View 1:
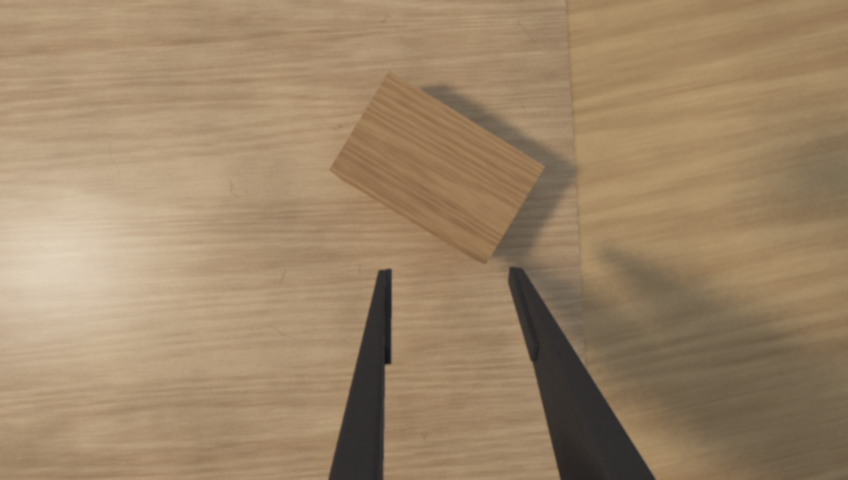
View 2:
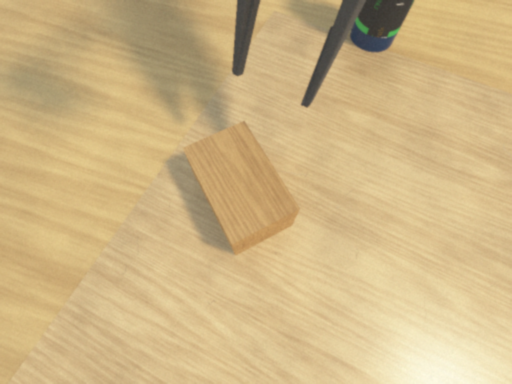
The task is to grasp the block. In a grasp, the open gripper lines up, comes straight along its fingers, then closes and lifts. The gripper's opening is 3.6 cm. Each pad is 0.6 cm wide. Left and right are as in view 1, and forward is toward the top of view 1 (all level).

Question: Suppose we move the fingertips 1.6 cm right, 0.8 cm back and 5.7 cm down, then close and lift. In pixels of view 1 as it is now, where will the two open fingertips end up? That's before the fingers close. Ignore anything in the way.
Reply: [432, 283] and [519, 282]

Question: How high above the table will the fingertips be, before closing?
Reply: 1.3 cm

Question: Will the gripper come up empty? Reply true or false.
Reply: true

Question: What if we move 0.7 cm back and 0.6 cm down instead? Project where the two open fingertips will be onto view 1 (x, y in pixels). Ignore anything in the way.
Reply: [392, 294] and [504, 293]

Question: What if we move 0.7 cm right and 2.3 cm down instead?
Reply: [411, 270] and [514, 268]
